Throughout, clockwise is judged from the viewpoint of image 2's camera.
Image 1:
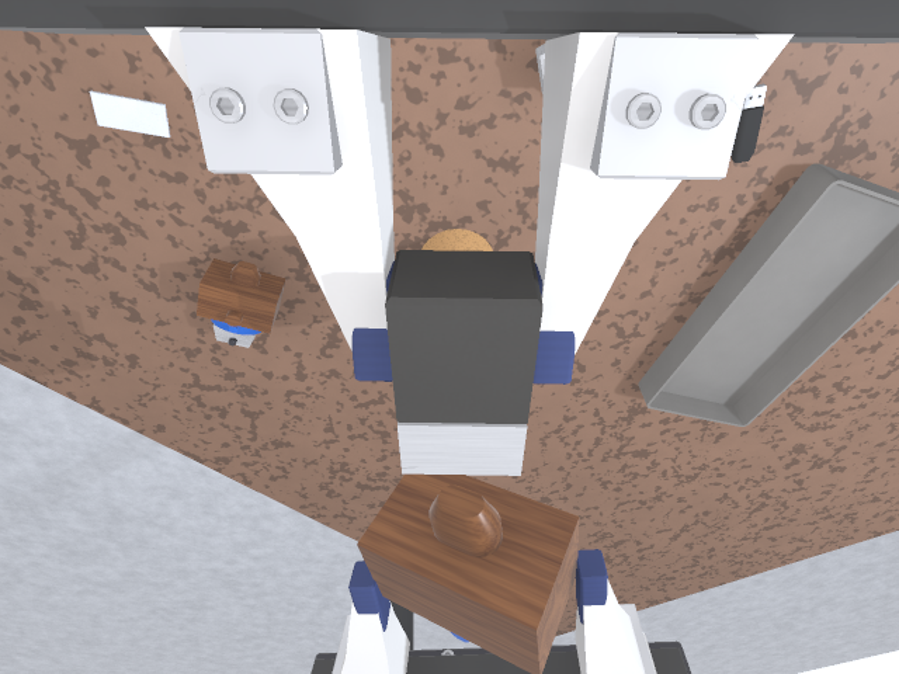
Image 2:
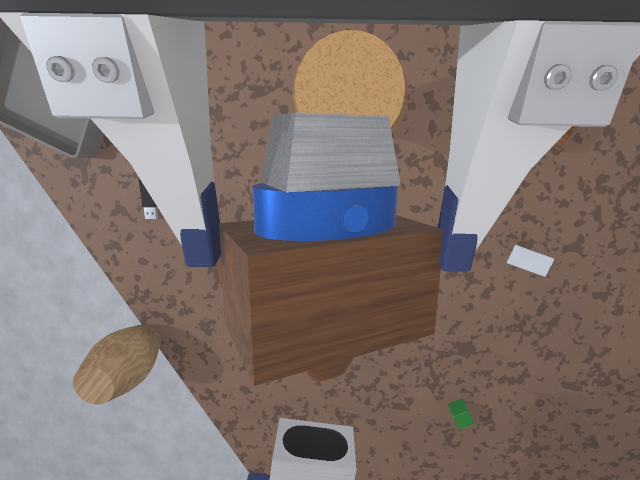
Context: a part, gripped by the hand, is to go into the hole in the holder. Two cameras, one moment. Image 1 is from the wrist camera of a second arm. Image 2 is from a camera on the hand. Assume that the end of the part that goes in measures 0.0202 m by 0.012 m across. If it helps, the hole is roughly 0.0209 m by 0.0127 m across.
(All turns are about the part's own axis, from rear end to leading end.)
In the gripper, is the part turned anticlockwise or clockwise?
Anticlockwise
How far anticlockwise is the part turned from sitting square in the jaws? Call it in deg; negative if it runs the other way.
26.9
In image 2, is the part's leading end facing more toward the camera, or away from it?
Away
